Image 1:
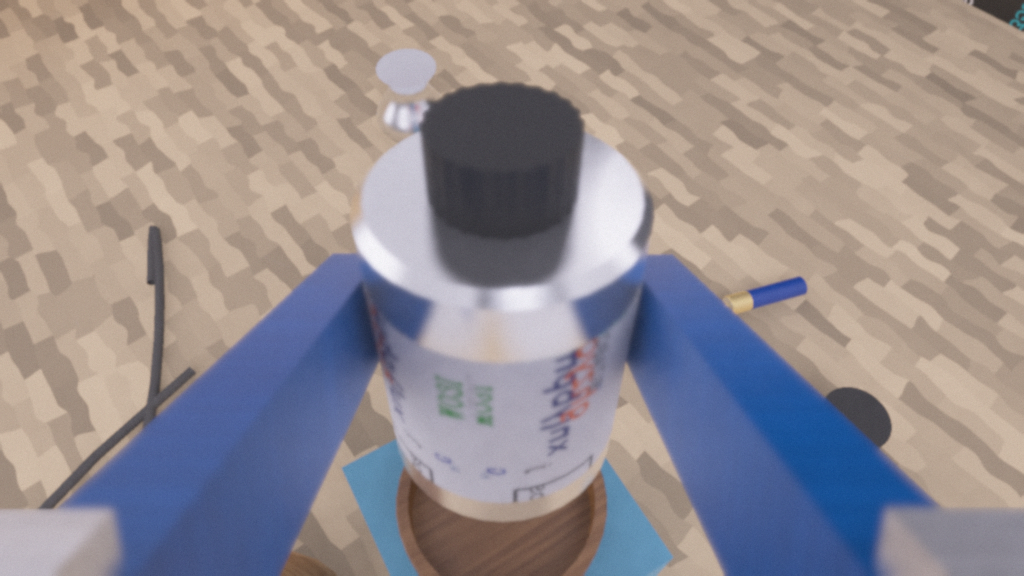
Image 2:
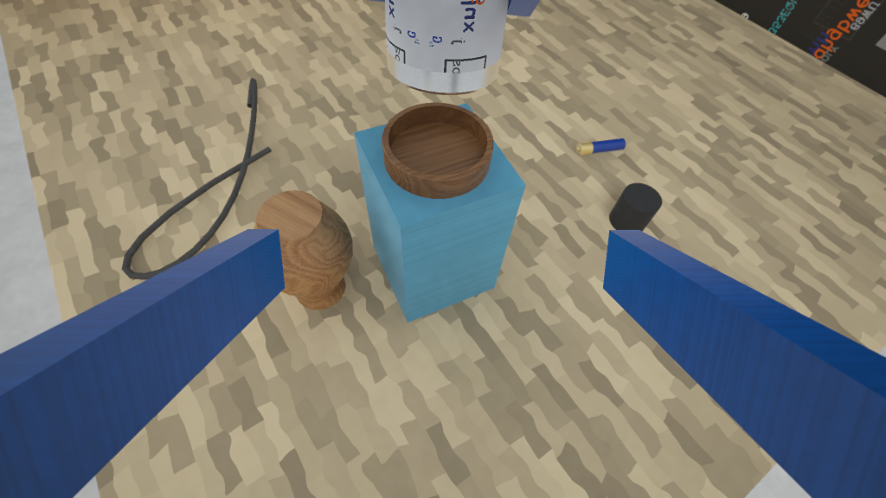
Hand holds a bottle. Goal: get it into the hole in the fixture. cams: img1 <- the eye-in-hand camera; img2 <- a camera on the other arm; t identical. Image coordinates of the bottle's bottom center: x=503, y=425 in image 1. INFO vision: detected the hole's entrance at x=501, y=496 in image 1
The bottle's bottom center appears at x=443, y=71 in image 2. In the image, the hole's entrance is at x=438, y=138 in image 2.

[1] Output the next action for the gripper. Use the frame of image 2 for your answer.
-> Swing the bottle's back end 11 degrees nearer to the camera, pivoting on its bottom. Shift the bottle 0.8 mm to the left and 6.3 mm nearer to the camera. Then guide it straight in.
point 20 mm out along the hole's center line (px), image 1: x=501, y=471
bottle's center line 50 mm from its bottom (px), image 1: x=502, y=265
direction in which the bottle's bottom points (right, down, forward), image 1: [-0.01, 0.70, 0.71]
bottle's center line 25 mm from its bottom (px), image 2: x=446, y=8
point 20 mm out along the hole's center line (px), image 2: x=439, y=104
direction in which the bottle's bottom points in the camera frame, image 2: [-0.07, 0.69, 0.73]
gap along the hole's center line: 32.9 mm
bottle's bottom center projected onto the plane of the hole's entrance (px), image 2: x=440, y=129
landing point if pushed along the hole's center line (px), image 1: x=503, y=472
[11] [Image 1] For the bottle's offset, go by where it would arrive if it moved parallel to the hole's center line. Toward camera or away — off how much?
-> 6.3 mm away from the camera.
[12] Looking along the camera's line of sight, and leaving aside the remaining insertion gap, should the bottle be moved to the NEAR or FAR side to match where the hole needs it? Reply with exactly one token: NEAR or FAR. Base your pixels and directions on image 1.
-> NEAR
